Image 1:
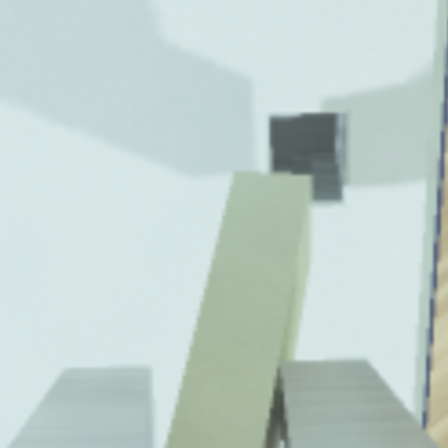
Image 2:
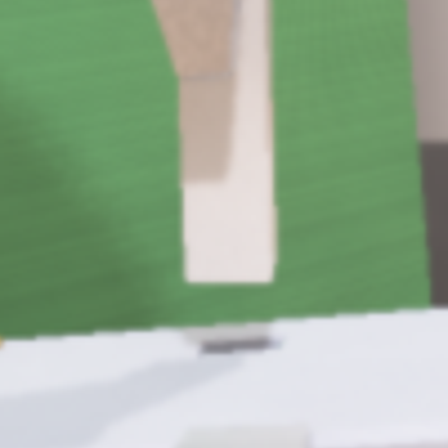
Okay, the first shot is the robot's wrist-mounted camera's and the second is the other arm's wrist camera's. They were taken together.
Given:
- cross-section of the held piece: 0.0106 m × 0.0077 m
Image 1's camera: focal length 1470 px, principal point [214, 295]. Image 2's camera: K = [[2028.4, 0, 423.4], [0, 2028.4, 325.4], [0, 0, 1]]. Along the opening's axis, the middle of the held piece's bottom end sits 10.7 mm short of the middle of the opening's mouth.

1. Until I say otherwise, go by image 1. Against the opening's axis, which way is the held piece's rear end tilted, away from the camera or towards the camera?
Away
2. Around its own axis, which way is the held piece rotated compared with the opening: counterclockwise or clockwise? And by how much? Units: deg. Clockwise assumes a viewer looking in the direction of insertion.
0°
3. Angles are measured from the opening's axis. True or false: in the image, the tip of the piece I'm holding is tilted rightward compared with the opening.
True
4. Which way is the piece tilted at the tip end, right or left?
Right
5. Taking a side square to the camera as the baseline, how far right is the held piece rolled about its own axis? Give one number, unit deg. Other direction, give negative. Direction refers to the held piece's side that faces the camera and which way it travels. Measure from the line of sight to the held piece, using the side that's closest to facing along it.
-10
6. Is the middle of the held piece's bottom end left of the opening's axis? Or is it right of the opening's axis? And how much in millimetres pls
Left, 4 mm
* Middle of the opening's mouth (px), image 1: [308, 160]
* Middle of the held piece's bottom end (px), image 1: [273, 216]
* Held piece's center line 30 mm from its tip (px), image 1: [231, 421]
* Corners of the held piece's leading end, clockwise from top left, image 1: [234, 170], [311, 175], [311, 259], [236, 255]
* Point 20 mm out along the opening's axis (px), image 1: [323, 261]
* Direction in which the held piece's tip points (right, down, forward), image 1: [0.15, -0.63, 0.77]
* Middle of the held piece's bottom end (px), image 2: [231, 270]
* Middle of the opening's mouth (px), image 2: [240, 344]
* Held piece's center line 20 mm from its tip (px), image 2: [226, 118]
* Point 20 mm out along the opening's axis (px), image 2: [225, 192]
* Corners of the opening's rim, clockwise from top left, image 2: [202, 340], [284, 334], [279, 348], [194, 355]
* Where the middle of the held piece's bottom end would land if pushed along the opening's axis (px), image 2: [239, 352]
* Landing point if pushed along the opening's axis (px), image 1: [268, 165]
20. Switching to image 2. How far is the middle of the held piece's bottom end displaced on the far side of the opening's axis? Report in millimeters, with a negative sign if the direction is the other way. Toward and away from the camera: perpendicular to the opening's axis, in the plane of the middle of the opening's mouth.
-4
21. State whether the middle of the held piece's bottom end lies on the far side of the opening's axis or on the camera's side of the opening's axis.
Camera's side
